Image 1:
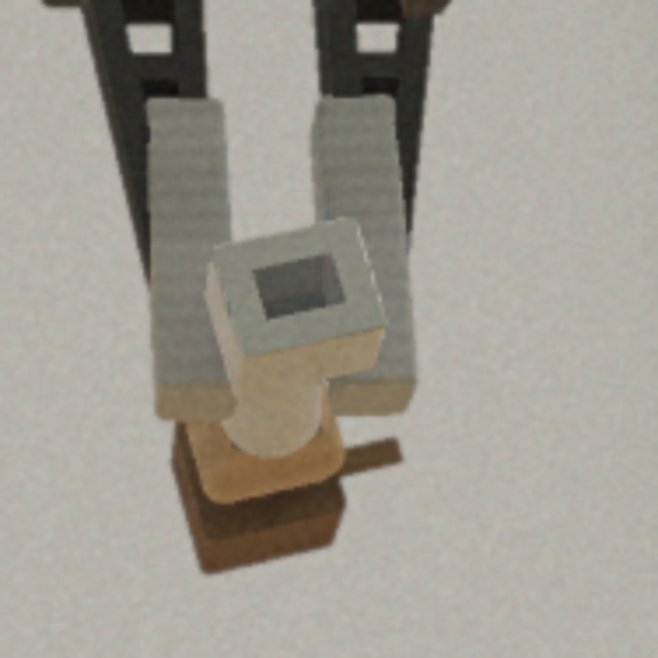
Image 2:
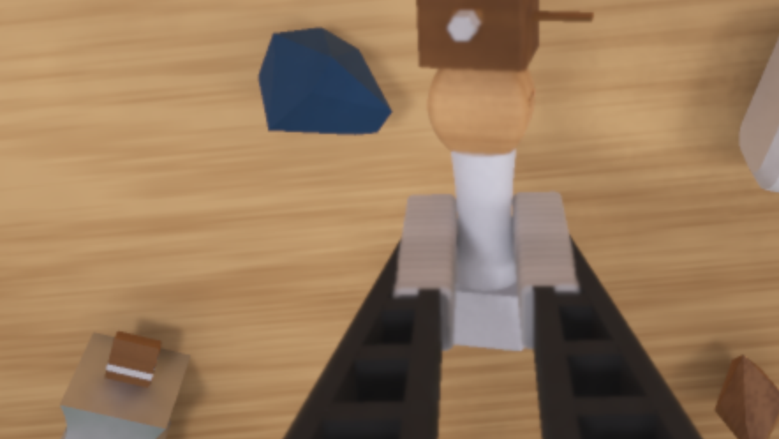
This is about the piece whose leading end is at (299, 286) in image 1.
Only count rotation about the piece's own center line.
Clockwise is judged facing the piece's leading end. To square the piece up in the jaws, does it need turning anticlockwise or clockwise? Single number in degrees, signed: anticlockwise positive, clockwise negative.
-12.1
